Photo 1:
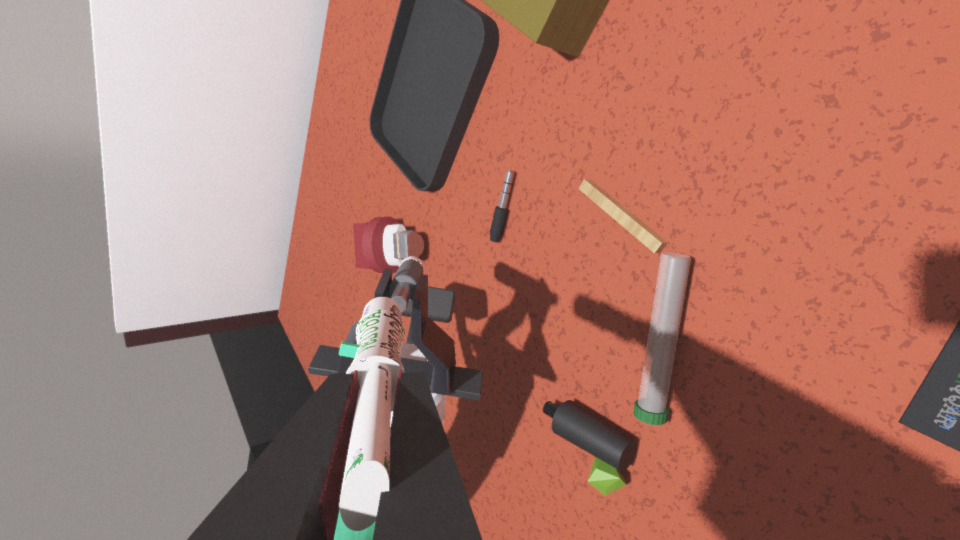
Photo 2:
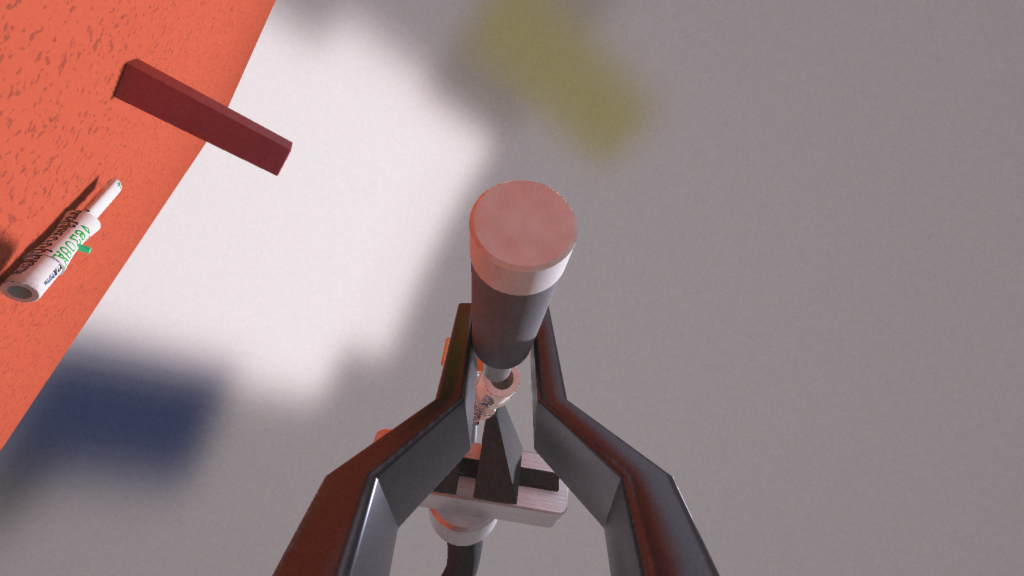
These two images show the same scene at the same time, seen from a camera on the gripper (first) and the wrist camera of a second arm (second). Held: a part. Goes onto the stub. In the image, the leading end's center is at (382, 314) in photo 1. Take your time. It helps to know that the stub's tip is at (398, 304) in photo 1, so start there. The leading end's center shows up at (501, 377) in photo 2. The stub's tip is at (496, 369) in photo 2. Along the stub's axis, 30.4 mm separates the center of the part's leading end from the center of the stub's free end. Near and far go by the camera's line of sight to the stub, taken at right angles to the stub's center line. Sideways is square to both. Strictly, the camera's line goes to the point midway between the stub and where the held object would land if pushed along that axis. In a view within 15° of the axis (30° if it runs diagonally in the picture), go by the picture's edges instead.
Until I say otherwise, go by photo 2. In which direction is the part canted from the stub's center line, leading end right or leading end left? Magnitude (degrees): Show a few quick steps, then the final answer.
Leading end at (501, 377)
50 mm back along its center line: (484, 398)
If it were straight, that would be at (495, 401)
The difference has a component of 11.5 px left
At about 2.04 px/mm, that's 11.5 / 2.04 = 5.6 mm
Its rear end leans asin(5.6 / 50) = 6° that way, so its leading end points right
Answer: Right, 6 deg
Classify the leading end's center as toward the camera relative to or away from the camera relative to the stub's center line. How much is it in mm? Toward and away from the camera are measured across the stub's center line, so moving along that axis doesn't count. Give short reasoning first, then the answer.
Leading end at (501, 377), stub at (496, 369)
Gap along the axis ≈ 30.4 mm
Pushed straight on, it lands at (507, 355)
Its miss has a component of 15.9 px away from the camera
Scale that way ≈ 3.09 px/mm
Offset = 15.9 / 3.09 = 5.1 mm
Answer: Away, 5.1 mm
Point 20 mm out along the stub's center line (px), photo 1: (392, 318)
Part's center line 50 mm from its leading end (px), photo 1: (377, 364)
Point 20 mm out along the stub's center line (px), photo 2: (494, 383)
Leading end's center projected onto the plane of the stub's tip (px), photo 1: (391, 294)
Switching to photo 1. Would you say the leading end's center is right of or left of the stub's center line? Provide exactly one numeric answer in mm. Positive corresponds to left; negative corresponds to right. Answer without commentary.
4.4
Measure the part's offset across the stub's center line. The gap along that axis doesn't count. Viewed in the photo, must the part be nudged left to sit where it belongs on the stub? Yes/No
No
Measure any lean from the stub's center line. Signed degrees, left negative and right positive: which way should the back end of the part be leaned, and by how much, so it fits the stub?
-6°
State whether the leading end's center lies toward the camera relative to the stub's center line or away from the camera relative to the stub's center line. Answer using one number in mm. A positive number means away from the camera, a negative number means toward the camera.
-3.5
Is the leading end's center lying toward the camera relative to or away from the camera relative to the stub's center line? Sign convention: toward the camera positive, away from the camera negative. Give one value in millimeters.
3.5
